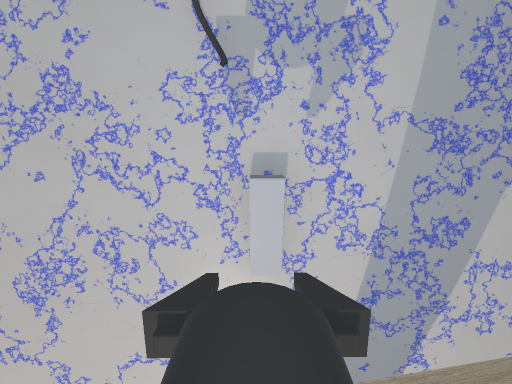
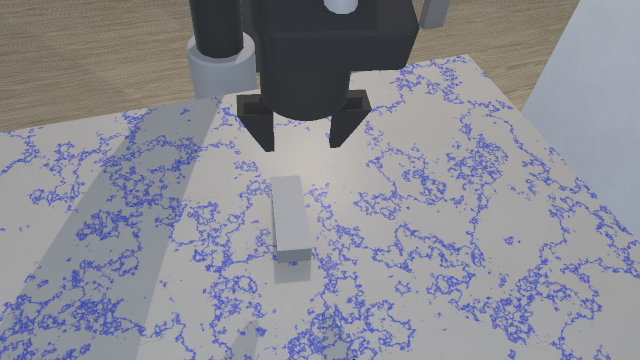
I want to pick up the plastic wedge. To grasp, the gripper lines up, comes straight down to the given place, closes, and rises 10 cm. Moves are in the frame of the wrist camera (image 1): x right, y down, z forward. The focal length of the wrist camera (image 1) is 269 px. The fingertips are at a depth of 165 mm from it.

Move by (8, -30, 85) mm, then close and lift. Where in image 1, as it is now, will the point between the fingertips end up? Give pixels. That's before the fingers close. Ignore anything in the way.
(264, 216)

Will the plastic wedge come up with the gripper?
Yes
